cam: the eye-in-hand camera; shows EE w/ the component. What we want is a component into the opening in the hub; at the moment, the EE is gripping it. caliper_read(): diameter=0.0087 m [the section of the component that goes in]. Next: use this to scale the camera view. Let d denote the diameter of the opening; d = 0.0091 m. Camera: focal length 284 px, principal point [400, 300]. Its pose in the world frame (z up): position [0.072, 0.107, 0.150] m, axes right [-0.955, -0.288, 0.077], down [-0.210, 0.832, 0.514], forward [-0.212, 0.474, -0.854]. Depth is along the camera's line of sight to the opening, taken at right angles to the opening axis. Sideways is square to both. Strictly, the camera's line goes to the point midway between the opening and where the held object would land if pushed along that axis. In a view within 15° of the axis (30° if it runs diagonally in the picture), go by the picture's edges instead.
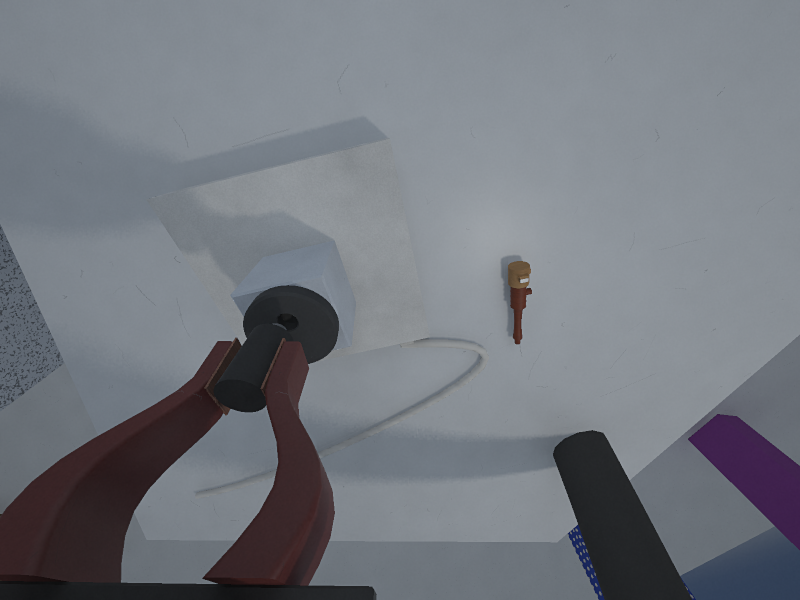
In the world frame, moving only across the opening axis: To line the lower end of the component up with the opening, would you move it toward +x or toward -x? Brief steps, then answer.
Move to the right ≈ 2.2 mm, along [-0.97, 0.24, 0.00]
Move away from the viewer ≈ -2.9 mm, along [0.24, 0.97, 0.00]
x: 2.2 × -0.97 + -2.9 × 0.24 = -2.8 mm
Final answer: -x

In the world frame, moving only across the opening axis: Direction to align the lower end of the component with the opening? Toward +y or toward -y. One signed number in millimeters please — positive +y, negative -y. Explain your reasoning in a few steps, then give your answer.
Move to the right ≈ 2.2 mm, along [-0.97, 0.24, 0.00]
Move away from the viewer ≈ -2.9 mm, along [0.24, 0.97, 0.00]
y: 2.2 × 0.24 + -2.9 × 0.97 = -2.3 mm
Final answer: -2.3

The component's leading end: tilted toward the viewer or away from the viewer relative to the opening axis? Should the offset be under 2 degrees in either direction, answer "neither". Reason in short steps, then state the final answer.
If it were straight, the component would be seen about 40° from end-on
It's seen about 45° from end-on
Its tail end leans 45 - 40 = 5° away from the viewer, so its leading end points toward the viewer
Final answer: toward

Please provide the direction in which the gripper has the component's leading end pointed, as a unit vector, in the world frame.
[-0.06, -0.07, -1.00]

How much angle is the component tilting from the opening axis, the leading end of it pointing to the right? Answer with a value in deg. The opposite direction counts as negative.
3

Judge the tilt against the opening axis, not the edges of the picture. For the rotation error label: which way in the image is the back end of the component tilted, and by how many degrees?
Left, 3°

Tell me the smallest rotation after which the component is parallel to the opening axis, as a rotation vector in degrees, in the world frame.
[4, -4, 0]

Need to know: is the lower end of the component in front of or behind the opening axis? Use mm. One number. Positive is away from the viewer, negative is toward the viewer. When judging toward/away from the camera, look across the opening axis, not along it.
2.9

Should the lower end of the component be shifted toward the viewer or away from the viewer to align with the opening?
toward
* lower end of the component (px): [277, 330]
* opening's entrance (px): [287, 322]
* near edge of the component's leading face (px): [280, 324]
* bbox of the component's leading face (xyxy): [268, 323, 287, 337]
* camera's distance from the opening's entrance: 13.8 cm
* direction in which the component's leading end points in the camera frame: [0.01, -0.56, 0.83]
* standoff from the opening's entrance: 4.0 mm
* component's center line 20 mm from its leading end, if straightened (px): [262, 362]
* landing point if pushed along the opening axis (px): [280, 325]
